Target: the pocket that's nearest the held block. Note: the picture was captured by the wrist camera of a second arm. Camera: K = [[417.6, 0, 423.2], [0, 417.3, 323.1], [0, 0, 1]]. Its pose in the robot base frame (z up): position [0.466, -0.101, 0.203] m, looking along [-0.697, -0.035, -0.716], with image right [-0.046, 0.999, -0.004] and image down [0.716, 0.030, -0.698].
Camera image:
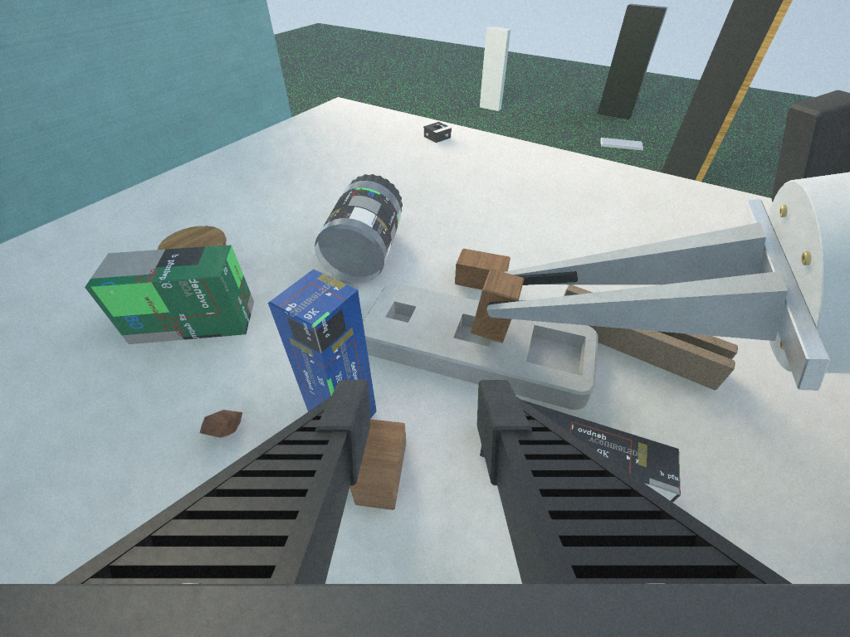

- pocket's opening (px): (475, 329)
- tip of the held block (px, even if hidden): (489, 327)
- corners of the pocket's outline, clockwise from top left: (462, 313), (497, 321), (489, 346), (453, 337)
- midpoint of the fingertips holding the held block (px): (493, 294)
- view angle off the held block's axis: 44 degrees
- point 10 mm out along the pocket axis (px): (477, 318)
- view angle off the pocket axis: 44 degrees
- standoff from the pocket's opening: 5.2 mm
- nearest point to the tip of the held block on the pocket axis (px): (476, 323)
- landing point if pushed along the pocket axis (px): (488, 333)

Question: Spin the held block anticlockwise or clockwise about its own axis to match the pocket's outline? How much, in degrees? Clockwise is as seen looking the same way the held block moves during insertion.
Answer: 0 degrees

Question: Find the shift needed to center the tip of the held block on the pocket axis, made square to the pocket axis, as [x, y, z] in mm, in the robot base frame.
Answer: [-3.0, -8.0, 0.0]

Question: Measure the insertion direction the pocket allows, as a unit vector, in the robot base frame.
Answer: [0.00, 0.00, -1.00]

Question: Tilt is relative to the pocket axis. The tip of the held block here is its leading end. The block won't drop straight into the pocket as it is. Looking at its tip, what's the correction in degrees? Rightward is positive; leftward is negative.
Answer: +6°

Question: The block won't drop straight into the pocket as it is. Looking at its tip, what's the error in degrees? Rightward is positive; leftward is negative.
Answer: -6°

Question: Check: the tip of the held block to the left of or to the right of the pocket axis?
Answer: right

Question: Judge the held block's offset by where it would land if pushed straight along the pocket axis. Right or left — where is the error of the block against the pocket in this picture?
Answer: Right

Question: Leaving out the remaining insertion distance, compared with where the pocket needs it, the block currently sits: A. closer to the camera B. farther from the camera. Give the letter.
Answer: A

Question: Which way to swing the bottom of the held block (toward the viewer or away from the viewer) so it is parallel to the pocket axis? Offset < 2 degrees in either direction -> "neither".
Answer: neither
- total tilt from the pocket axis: 6 degrees
